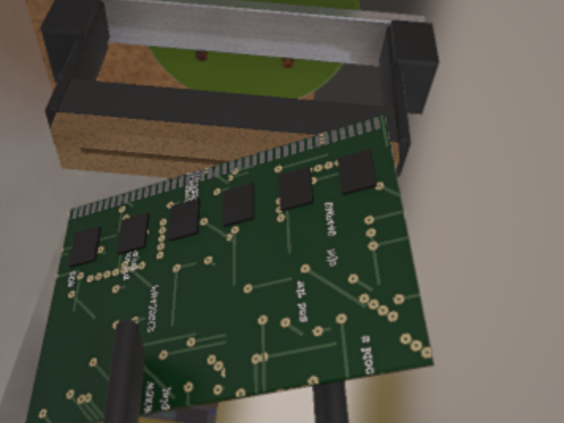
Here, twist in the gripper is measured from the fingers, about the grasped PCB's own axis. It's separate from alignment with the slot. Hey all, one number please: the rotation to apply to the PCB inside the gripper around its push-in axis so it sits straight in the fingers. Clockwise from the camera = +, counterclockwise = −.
26°
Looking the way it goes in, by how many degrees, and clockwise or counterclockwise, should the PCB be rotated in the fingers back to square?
It should be rotated 26° clockwise back to square.
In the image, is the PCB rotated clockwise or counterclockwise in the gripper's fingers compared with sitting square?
counterclockwise
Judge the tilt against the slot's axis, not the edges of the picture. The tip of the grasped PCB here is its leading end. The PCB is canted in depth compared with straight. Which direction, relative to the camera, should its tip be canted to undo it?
Away from the camera
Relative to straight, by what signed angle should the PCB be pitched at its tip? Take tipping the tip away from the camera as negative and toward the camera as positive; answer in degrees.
-2°
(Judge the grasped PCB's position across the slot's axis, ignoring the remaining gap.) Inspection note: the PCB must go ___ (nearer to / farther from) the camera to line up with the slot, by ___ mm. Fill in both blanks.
Farther from, 21 mm
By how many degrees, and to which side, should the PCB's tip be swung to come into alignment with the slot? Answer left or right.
6 degrees, right
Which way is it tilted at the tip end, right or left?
left
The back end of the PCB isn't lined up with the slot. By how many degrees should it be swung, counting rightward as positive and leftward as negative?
-6°
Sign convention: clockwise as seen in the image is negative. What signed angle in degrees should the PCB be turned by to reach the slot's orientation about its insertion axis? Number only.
-26
